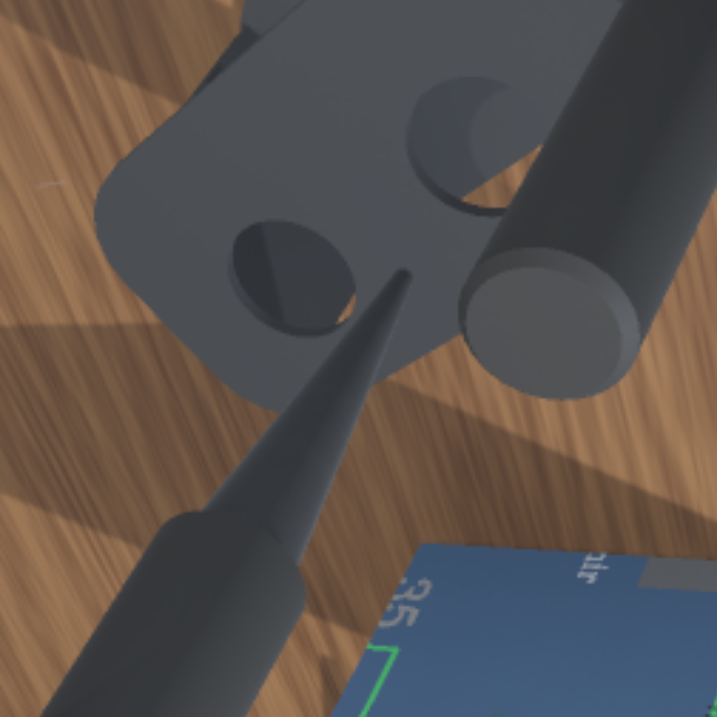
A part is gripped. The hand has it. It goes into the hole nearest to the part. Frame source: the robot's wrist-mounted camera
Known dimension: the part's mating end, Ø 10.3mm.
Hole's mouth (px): x=479, y=148
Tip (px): x=403, y=277
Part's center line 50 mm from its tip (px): x=202, y=619
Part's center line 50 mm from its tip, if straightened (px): x=188, y=639
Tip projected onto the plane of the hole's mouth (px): x=476, y=154
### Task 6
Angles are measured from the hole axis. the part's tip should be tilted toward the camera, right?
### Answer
yes
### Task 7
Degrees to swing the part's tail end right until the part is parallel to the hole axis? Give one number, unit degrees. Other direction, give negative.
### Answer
0
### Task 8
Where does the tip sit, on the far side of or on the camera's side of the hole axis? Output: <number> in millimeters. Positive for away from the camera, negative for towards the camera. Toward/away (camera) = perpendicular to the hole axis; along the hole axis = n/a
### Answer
0.8
